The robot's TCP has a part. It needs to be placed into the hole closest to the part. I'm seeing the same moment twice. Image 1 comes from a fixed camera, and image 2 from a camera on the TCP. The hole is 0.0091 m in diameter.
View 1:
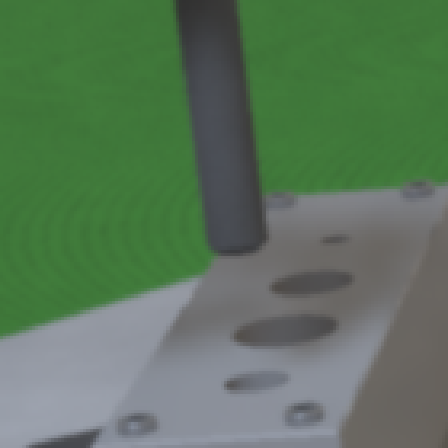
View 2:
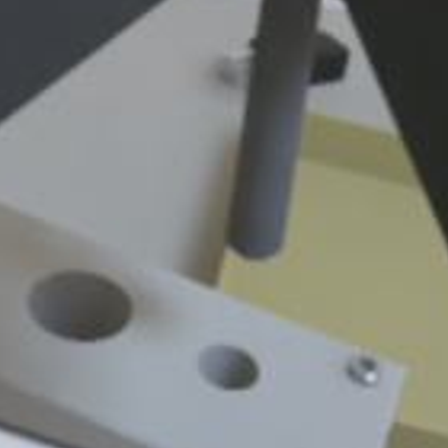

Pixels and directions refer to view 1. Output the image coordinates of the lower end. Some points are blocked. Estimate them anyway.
[239, 252]
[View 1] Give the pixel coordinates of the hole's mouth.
[256, 381]
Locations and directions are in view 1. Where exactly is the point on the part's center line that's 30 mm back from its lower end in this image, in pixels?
[209, 29]
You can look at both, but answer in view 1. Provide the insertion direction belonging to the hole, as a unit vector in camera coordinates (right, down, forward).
[0.12, 0.92, 0.38]
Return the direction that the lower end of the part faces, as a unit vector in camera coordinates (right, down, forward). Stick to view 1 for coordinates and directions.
[0.13, 0.95, 0.30]
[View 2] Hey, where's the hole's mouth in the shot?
[228, 367]
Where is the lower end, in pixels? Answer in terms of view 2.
[253, 248]
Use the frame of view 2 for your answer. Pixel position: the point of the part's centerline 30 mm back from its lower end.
[284, 46]
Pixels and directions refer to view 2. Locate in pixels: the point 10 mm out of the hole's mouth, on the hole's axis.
[244, 303]
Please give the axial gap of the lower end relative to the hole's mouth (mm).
18 mm
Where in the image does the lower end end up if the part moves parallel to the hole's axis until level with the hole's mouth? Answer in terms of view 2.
[223, 366]
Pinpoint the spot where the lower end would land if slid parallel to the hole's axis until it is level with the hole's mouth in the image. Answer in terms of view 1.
[255, 380]
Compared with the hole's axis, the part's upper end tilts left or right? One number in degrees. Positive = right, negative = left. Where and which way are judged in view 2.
-5
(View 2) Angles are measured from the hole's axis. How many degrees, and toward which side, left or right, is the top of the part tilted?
5 degrees, left
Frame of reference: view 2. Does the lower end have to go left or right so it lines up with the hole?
Right
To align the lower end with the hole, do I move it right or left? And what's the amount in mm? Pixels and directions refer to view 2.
Right, 1 mm
